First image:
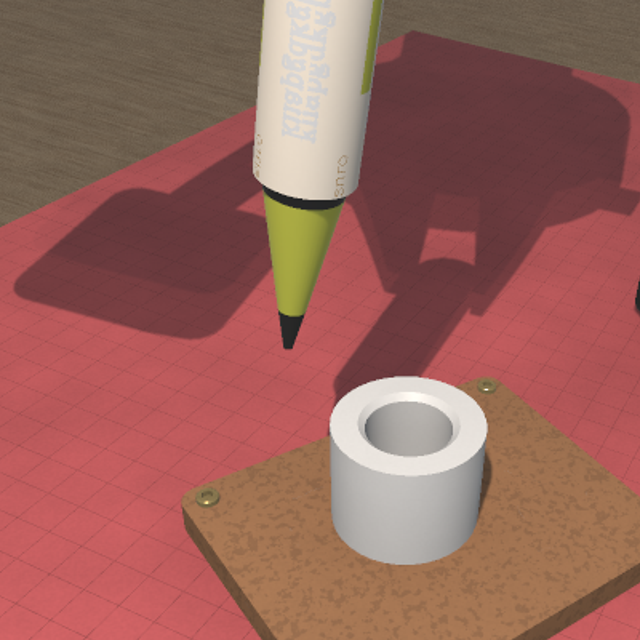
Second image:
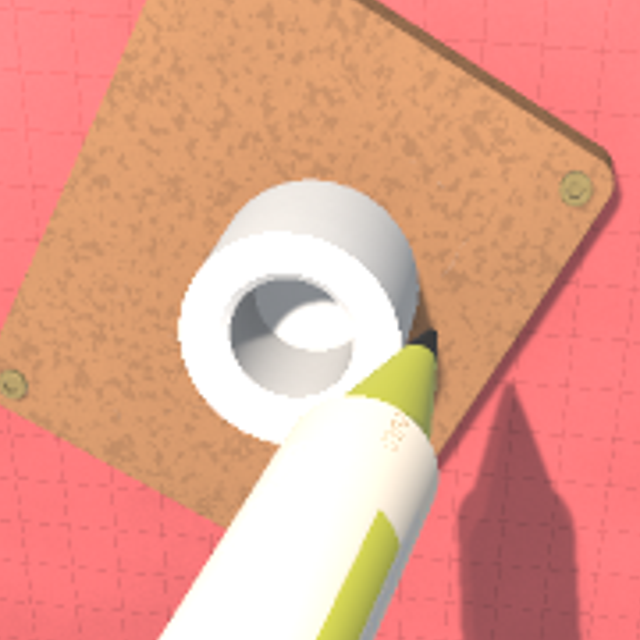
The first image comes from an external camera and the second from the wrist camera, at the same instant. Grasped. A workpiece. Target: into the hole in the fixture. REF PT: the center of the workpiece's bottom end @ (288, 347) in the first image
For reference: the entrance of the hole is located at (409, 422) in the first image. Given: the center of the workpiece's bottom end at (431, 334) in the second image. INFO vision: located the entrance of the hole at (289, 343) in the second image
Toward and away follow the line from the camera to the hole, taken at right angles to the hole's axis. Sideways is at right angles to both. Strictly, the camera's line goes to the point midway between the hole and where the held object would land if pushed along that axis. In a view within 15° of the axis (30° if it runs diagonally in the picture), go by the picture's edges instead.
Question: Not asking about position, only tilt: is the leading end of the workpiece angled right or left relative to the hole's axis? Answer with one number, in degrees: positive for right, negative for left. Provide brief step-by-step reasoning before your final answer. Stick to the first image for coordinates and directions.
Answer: Leading end at (288, 347)
50 mm back along its center line: (312, 113)
If it were straight, that would be at (275, 106)
The difference has a component of 37.0 px right
At about 5.98 px/mm, that's 37.0 / 5.98 = 6.2 mm
Its back end leans asin(6.2 / 50) = 7° that way, so its leading end points left
Final answer: -7
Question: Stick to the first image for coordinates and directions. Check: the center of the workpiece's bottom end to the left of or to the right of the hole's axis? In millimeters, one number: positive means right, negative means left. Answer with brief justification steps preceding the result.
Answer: Leading end at (288, 347), hole at (409, 422)
Gap along the axis ≈ 17.8 mm
Pushed straight in, it lands at (291, 415)
Its miss has a component of 117.9 px left
Scale that way ≈ 4.71 px/mm
Offset = 117.9 / 4.71 = 25.0 mm
Final answer: -25.0
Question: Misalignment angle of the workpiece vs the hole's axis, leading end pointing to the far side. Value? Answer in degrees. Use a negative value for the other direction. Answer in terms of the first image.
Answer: 1
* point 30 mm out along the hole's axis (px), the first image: (414, 305)
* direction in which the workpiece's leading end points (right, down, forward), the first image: [-0.22, 0.78, 0.58]
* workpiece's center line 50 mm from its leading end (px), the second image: (334, 519)
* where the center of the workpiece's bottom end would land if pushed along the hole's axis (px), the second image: (443, 288)
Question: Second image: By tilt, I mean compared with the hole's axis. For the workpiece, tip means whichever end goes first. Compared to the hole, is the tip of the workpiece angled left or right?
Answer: Right.
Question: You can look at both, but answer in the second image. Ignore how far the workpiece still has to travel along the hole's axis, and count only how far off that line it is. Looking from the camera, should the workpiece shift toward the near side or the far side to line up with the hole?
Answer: Far side
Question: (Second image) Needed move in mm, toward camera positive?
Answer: -17.0 mm
